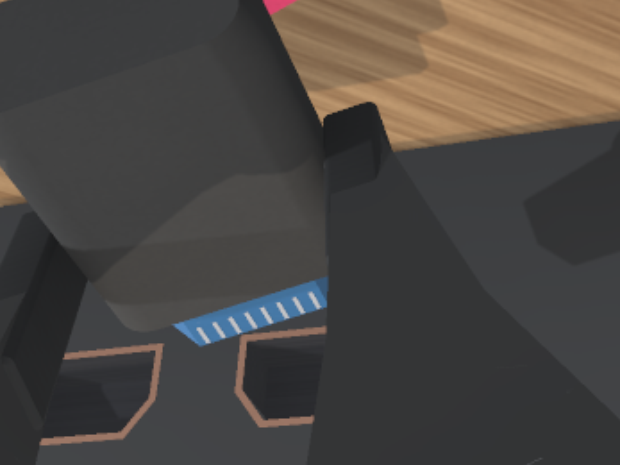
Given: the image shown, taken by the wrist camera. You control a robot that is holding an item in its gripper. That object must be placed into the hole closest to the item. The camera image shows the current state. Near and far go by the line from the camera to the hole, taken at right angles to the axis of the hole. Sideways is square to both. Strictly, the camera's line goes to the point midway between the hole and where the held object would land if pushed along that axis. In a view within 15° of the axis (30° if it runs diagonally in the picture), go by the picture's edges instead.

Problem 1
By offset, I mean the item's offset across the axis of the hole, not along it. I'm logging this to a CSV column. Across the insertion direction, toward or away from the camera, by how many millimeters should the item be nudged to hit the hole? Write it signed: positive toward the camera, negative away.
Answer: -0.7

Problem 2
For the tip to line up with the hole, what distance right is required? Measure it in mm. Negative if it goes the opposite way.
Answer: 0.5

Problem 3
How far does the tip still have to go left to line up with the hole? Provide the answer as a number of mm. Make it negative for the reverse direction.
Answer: -0.5

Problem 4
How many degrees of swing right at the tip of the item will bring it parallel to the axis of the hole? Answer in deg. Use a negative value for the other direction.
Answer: 2.5

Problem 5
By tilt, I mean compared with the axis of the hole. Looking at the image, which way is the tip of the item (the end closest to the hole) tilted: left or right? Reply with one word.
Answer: left

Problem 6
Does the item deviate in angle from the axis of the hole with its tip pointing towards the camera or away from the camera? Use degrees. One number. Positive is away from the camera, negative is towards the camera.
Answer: -0.1

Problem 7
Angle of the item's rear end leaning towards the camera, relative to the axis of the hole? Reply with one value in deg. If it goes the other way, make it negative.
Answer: -0.1

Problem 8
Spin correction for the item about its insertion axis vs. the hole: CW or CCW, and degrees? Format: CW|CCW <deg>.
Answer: CW 14.3

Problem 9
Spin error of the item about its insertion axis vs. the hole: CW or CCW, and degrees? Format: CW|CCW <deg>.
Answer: CCW 14.3

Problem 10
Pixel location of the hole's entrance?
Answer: [324, 373]

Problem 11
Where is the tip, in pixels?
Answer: [258, 287]

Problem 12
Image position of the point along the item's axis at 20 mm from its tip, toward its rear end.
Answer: [199, 191]

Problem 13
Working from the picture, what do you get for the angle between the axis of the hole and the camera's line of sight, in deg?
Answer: 33.0

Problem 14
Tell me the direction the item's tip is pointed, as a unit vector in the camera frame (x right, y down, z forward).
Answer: [0.29, 0.58, 0.76]

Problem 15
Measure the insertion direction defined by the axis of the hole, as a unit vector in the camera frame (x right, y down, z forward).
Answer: [0.33, 0.55, 0.77]

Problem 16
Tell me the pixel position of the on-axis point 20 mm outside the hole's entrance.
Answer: [272, 299]

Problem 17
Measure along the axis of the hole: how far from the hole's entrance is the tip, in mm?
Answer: 24.6 mm

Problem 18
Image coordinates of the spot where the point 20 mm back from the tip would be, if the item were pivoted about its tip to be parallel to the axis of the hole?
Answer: [192, 196]

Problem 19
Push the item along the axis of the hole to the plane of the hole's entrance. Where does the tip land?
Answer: [324, 379]
